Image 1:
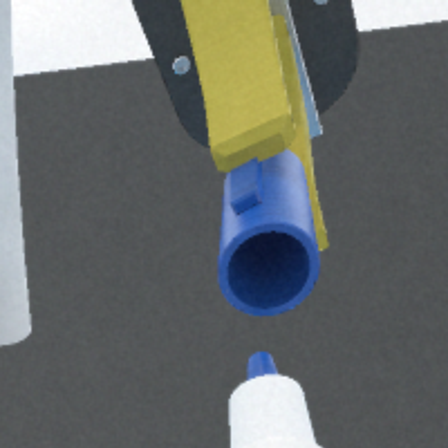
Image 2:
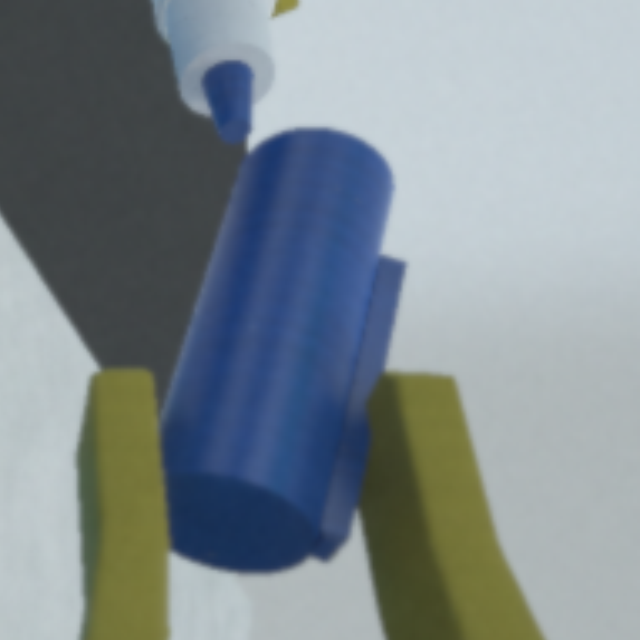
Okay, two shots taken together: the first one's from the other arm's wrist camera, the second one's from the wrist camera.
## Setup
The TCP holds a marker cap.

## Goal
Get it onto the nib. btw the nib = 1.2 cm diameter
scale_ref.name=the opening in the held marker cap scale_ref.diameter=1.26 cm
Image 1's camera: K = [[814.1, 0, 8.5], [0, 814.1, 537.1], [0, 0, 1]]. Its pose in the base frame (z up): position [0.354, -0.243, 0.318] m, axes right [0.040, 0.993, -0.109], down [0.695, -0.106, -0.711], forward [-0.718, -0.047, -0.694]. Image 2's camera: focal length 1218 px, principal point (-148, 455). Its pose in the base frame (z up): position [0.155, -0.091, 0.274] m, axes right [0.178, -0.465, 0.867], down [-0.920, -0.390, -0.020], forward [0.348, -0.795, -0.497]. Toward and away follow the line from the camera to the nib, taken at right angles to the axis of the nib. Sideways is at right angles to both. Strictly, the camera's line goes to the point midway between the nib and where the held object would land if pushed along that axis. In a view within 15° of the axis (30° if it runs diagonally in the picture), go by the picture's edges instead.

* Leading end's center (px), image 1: (268, 271)
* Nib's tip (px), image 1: (259, 360)
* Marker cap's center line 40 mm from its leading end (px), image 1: (264, 192)
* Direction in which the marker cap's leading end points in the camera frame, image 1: [-0.22, 0.63, -0.75]
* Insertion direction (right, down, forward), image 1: [-0.07, 0.83, -0.55]
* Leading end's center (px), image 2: (314, 184)
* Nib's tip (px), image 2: (235, 131)
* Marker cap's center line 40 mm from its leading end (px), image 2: (230, 493)
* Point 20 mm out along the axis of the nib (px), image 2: (257, 264)
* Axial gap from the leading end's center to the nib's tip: 13 mm
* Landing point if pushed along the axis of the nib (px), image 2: (297, 101)
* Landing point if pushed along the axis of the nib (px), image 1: (277, 325)
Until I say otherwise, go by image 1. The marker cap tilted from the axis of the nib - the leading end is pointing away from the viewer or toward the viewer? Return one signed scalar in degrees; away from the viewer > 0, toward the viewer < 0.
-18.4
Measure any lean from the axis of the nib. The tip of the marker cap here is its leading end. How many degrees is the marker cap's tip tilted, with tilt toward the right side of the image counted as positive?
-2.8°
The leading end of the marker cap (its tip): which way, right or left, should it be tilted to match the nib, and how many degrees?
Right, 2.8°
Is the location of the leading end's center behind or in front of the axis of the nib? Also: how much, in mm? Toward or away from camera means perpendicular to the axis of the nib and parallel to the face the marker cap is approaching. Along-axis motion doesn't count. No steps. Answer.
In front, 6 mm
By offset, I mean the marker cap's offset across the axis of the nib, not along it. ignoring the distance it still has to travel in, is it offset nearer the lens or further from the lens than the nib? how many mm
nearer the lens, 6 mm
